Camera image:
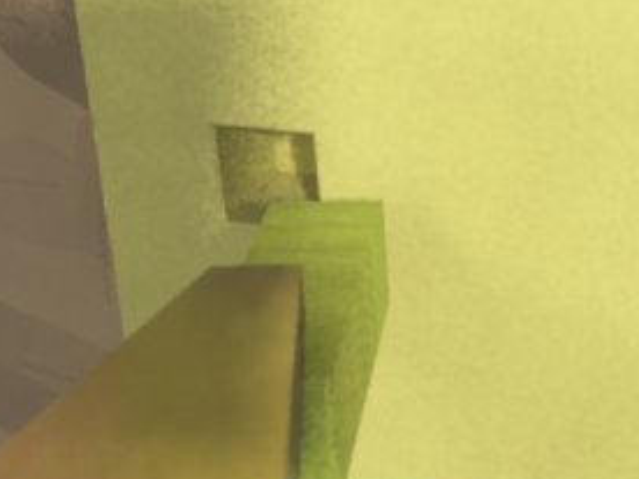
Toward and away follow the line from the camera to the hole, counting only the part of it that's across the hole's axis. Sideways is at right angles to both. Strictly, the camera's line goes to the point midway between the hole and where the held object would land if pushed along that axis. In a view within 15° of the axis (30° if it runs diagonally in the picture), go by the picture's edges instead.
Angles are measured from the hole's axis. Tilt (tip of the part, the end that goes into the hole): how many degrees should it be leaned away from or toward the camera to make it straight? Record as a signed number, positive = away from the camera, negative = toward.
-15°
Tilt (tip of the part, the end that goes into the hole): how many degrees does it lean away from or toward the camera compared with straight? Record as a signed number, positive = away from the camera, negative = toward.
15°
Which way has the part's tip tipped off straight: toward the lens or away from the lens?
Away from the lens, by 15°.
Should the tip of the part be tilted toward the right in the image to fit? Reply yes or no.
yes
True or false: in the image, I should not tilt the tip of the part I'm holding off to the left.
True
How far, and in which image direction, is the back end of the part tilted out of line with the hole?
9° to the right
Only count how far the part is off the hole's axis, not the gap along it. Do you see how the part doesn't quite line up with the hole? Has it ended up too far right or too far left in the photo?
It's ended up too far right.
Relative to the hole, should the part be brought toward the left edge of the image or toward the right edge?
It should be brought toward the left edge.
